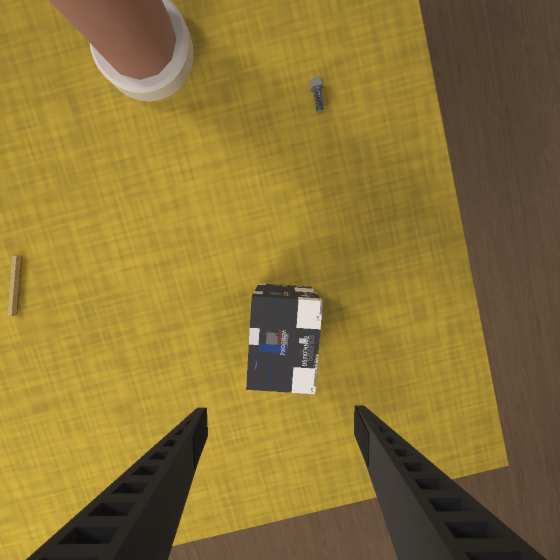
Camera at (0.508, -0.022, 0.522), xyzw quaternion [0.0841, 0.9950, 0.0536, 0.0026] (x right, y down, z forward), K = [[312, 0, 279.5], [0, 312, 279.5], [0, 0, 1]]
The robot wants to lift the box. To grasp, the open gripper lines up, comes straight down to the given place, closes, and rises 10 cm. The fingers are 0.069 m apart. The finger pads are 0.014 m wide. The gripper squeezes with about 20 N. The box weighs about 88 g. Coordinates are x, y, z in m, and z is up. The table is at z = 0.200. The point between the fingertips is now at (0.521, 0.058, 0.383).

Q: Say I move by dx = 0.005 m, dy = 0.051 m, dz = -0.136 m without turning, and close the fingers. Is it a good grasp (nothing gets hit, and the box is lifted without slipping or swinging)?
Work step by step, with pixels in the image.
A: Open fingertips: (246, 392) and (321, 391)
Their height above the table: 0.048 m
Way in: clear.
Between the pads: nothing. They close 0.009 m to the side of it.
Answer: No.

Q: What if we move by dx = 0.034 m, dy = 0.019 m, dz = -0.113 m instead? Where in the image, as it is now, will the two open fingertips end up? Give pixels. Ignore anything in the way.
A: (203, 374) and (285, 373)

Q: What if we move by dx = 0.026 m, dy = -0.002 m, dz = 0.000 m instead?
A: (152, 427) and (298, 425)

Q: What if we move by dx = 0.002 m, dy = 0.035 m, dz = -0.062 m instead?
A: (235, 419) and (337, 418)

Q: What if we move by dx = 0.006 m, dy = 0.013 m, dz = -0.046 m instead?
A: (218, 402) and (329, 400)
